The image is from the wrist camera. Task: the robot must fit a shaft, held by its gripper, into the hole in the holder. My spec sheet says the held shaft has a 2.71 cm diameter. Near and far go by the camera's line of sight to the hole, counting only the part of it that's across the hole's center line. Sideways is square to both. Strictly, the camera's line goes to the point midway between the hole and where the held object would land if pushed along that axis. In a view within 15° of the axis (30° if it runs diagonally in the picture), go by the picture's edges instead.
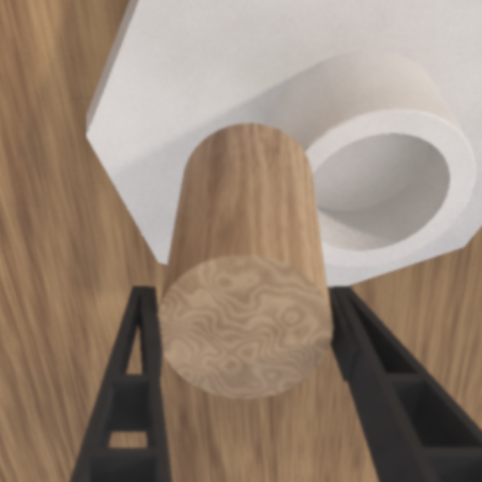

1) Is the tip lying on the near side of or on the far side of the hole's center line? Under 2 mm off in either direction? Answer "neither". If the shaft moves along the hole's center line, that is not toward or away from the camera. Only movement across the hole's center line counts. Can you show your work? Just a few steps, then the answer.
Tip at (246, 184), hole at (375, 195)
Gap along the axis ≈ 3.5 mm
Pushed straight in, it lands at (244, 175)
Its miss has a component of 61.3 px to the near side
Scale that way ≈ 3.69 px/mm
Offset = 61.3 / 3.69 = 16.6 mm
So: Near side

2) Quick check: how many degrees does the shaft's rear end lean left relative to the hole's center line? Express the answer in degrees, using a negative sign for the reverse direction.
4

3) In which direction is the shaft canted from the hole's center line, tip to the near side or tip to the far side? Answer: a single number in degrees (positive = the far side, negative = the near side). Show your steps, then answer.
Tip at (246, 184)
50 mm back along its center line: (243, 312)
If it were straight, that would be at (285, 358)
The difference has a component of 49.8 px to the near side
At about 4.24 px/mm, that's 49.8 / 4.24 = 11.7 mm
Its rear end leans asin(11.7 / 50) = 14° that way, so its tip points to the far side
So: 14
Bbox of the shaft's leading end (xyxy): [182, 123, 312, 241]
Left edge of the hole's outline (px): (304, 218)
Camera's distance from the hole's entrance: 19.6 cm
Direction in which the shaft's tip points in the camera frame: [0.17, -0.55, 0.82]
